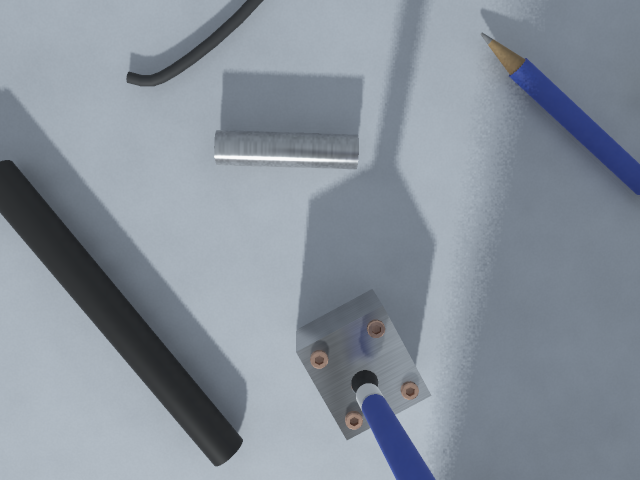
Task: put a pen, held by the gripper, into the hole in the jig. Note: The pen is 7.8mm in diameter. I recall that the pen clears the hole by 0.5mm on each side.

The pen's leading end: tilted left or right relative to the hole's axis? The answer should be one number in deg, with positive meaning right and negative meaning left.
-6
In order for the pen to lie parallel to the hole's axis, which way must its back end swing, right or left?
Left
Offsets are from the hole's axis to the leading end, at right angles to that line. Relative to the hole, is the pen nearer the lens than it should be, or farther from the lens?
Farther
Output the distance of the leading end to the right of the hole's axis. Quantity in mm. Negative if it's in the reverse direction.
-0.3
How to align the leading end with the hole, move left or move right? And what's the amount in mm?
0.3 mm right
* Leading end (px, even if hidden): (367, 393)
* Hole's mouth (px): (364, 383)
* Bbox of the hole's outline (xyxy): [351, 370, 378, 396]
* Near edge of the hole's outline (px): (361, 371)
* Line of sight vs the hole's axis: 24°
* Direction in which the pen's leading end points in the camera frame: [-0.15, -0.13, 0.98]
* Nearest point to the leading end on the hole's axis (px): (367, 391)
